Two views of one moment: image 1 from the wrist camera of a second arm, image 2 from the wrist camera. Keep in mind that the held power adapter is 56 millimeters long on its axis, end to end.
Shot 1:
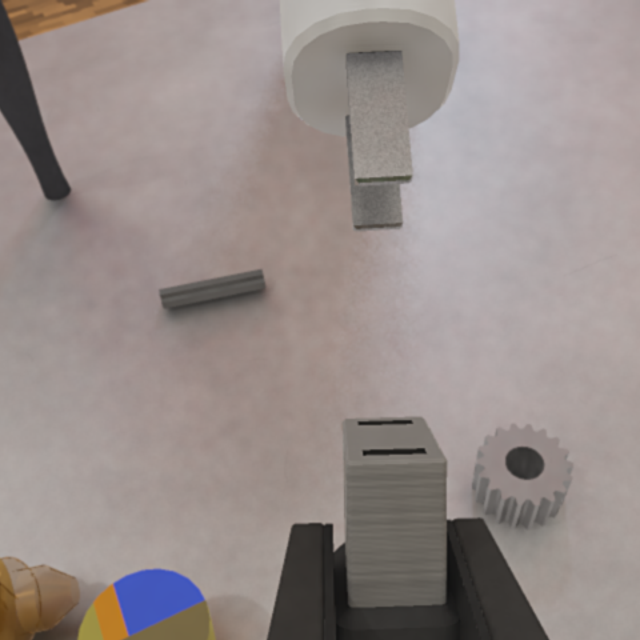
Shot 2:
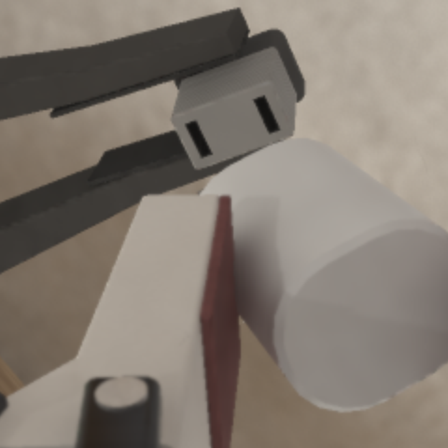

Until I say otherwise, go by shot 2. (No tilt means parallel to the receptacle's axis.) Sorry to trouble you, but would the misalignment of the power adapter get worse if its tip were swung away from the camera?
Yes

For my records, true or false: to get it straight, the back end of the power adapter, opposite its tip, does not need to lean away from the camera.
False

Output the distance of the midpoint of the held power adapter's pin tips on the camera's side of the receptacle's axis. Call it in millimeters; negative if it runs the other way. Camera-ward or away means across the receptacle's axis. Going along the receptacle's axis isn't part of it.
2.7

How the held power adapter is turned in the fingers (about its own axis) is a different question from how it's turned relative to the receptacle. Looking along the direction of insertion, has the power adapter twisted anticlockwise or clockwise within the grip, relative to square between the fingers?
anticlockwise

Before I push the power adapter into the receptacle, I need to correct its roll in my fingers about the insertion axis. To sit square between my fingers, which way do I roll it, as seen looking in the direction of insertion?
Clockwise

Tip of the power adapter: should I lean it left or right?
Right.

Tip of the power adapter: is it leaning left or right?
Left.
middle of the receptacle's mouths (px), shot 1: (389, 436)
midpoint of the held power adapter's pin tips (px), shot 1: (380, 207)
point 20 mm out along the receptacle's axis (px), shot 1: (387, 265)
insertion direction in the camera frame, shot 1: [0.02, 0.98, 0.19]
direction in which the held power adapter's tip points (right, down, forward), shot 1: [0.07, 0.98, -0.19]
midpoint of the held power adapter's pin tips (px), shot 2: (246, 186)
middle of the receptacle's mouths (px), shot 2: (232, 127)
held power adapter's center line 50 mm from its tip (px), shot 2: (361, 300)
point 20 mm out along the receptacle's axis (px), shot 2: (223, 179)
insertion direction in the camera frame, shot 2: [-0.05, -0.48, 0.88]
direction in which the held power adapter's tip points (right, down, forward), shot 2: [-0.38, -0.29, 0.88]
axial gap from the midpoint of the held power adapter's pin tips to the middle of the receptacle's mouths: 26.6 mm
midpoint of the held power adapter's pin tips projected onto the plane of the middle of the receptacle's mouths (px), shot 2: (255, 116)
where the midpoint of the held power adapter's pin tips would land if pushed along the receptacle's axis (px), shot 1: (383, 426)
